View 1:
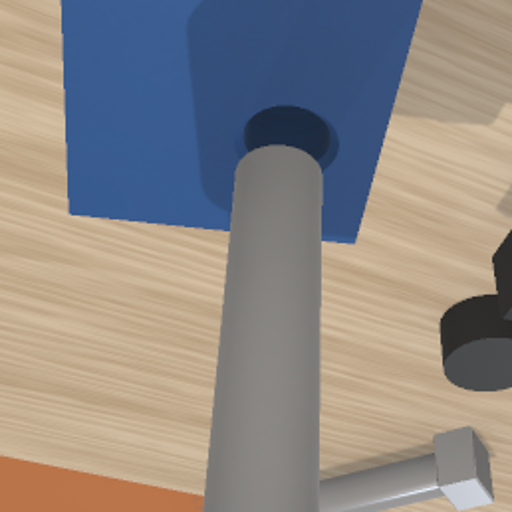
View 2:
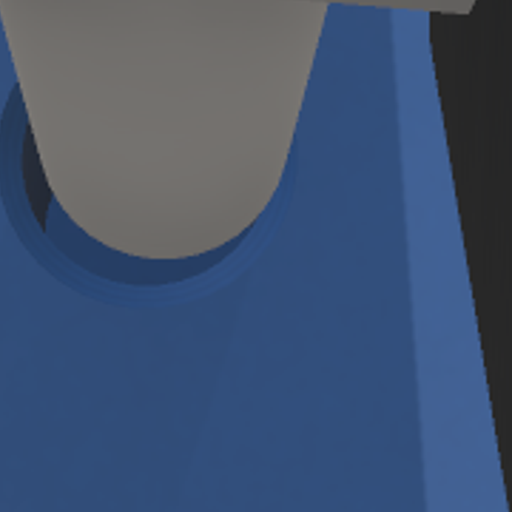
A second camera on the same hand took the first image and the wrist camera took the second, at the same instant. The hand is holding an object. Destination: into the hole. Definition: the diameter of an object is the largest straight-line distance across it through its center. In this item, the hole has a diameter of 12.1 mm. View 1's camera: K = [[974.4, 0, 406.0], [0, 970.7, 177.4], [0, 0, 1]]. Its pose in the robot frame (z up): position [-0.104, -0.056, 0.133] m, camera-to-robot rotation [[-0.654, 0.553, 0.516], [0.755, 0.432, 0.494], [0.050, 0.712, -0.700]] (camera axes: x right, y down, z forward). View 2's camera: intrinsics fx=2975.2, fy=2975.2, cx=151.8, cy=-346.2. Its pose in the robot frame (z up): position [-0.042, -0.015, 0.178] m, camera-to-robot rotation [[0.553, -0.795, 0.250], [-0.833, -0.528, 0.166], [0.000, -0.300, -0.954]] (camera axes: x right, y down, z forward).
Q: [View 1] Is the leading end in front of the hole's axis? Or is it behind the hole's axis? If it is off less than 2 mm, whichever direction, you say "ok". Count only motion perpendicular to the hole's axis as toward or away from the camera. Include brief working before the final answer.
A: Leading end at (279, 176), hole at (286, 144)
Gap along the axis ≈ 6.1 mm
Pushed straight in, it lands at (280, 144)
Its miss has a component of 1.1 px away from the viewer
Scale that way ≈ 5.23 px/mm
Offset = 1.1 / 5.23 = 0.2 mm
Answer: ok

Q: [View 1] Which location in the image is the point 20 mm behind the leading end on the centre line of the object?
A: (272, 295)

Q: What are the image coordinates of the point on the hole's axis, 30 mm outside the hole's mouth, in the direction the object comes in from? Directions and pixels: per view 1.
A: (277, 320)

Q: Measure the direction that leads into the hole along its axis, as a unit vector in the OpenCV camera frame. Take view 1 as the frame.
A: [-0.05, -0.71, 0.70]

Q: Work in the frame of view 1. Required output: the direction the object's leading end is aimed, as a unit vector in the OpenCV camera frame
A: [-0.05, -0.72, 0.70]

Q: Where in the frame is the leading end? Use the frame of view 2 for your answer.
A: (163, 132)

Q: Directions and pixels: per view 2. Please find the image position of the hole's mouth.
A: (146, 155)

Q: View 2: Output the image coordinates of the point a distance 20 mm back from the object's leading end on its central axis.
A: (163, 54)

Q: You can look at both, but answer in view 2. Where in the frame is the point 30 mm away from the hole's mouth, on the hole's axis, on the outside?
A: (145, 46)

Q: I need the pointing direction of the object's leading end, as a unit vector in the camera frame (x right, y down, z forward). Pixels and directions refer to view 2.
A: [0.00, 0.31, 0.95]

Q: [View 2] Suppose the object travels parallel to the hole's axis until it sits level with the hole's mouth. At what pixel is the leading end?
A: (163, 150)
